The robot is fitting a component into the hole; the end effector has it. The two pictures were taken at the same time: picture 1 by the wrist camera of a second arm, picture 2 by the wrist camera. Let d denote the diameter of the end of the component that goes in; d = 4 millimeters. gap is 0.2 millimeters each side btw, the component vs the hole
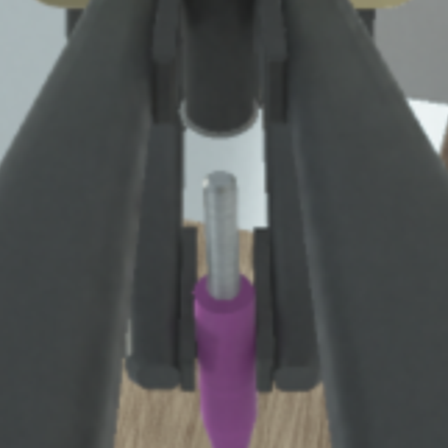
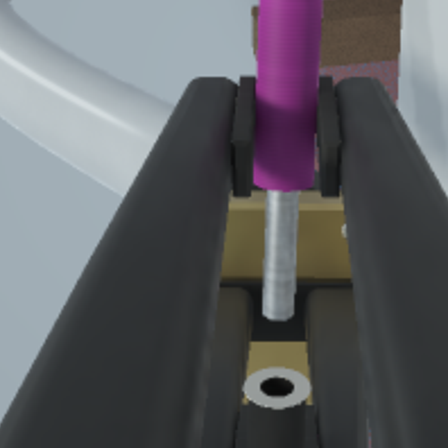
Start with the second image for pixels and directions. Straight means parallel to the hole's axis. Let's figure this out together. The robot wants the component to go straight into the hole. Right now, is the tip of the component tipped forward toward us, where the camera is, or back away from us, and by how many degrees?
Forward toward us, 5 degrees.
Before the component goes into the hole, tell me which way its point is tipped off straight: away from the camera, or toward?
Toward
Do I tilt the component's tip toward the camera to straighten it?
No.
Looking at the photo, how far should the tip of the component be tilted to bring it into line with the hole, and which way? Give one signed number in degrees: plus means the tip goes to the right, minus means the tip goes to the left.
2°
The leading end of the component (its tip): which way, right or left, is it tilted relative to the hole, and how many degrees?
Left, 2°
